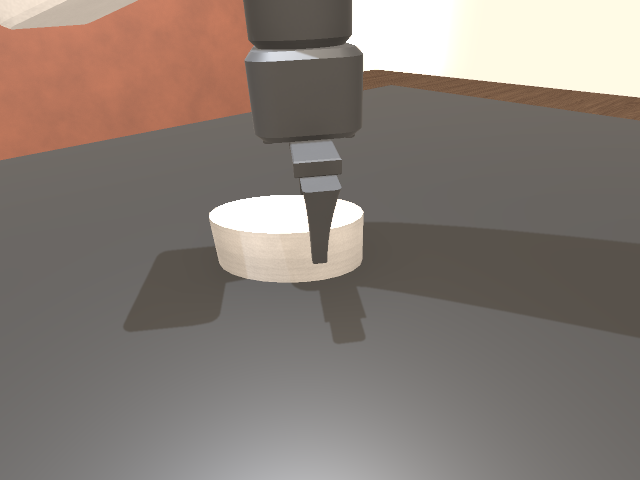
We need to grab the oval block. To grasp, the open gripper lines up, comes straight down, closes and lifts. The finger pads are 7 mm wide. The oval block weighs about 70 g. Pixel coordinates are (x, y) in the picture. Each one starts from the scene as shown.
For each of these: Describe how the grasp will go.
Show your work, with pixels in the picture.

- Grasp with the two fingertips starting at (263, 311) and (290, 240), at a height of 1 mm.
Way in: a finger hits the oval block at (291, 195).
Answer: A finger hits the oval block on the way in.

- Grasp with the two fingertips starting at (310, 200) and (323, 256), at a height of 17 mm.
Way in: clear.
The fingers overlap it by 12 mm from their tips.
Width at the pads: 38 mm
Once gripped, the pads press on it about 10° from head-on.
Weight: about 70 g
Center of mass: (287, 236), 16 mm horizontally from the middle of where it's gripped
The pads can hold that.
Answer: It's held firmly, and lifts cleanly.

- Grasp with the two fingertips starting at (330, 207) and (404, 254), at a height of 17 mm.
Way in: clear.
The fingers overlap it by 12 mm from their tips.
They only catch its edge, so the first finger pushes it aside.
Answer: A finger catches its edge, and pushes it aside.
